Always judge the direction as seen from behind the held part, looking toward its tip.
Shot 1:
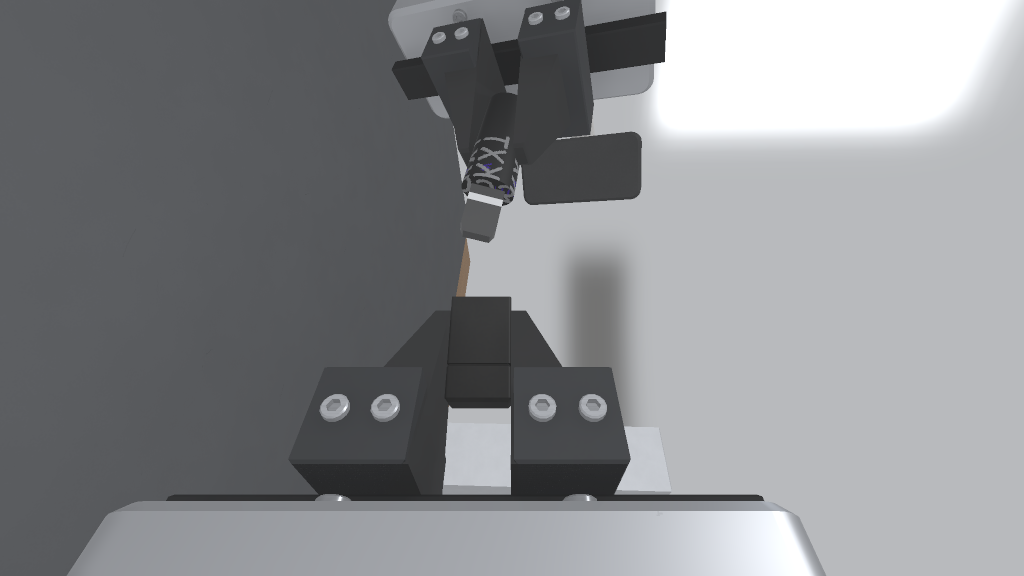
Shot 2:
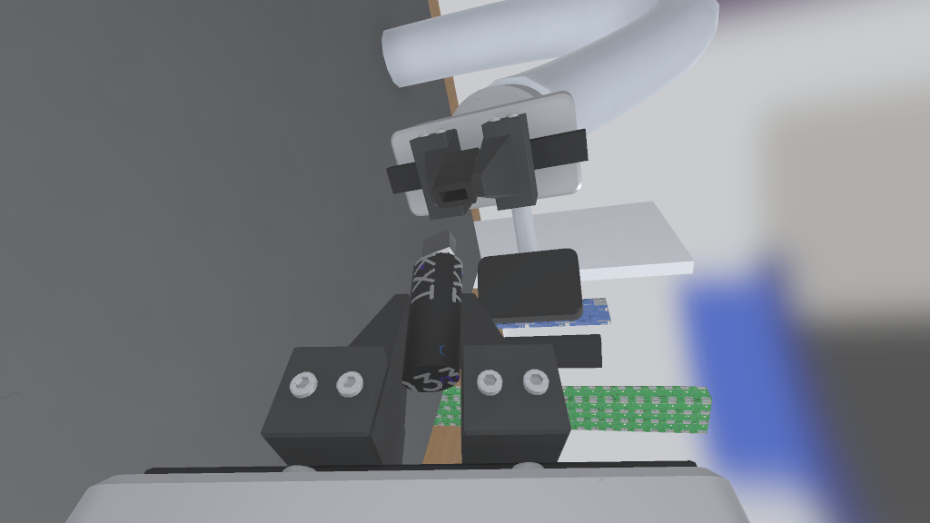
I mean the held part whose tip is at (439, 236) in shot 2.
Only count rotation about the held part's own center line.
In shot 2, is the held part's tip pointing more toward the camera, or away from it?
away
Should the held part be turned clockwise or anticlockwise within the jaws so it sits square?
clockwise
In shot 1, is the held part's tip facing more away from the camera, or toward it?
toward
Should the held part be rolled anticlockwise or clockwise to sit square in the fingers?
clockwise
